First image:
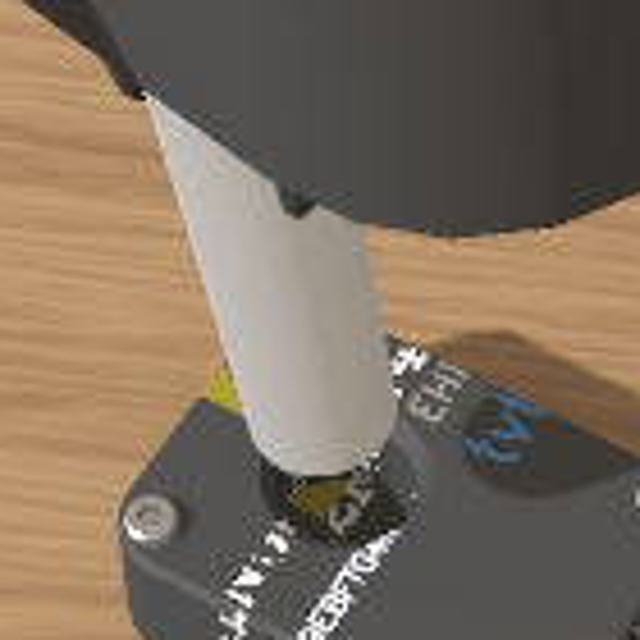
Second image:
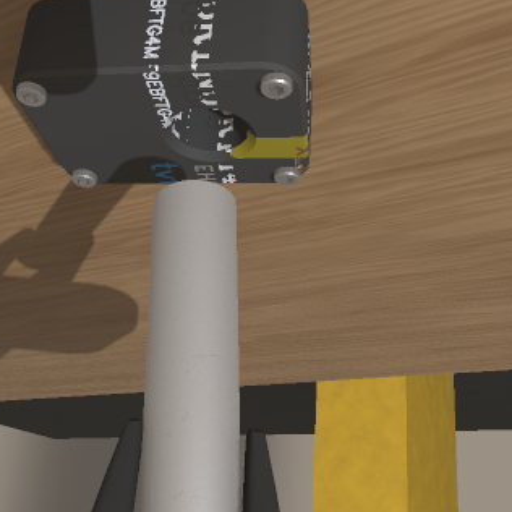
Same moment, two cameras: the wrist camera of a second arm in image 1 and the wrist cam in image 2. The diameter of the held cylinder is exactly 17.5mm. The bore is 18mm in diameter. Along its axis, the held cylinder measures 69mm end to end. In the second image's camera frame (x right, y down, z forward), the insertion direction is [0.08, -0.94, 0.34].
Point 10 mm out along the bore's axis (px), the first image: (347, 427)
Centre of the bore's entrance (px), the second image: (209, 136)
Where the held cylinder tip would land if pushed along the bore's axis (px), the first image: (322, 512)
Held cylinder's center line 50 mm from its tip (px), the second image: (191, 434)
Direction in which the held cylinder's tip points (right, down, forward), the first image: [0.13, 0.36, 0.92]
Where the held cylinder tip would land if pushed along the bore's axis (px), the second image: (203, 120)
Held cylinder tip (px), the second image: (194, 205)
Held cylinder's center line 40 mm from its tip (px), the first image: (265, 188)
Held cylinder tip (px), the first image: (322, 410)

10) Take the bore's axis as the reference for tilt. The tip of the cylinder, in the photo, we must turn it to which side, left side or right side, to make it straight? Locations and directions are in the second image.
right

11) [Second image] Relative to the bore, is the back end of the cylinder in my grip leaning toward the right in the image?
Yes

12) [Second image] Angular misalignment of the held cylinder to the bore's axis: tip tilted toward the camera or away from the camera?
Away

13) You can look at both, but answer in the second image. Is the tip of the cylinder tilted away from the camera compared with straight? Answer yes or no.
yes
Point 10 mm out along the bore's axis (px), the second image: (205, 174)
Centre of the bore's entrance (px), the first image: (346, 475)

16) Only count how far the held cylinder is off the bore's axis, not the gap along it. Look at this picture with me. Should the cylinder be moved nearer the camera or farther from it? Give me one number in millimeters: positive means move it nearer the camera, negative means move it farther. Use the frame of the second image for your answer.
-6.1 mm

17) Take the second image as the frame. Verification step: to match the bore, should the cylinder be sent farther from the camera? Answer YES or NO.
YES
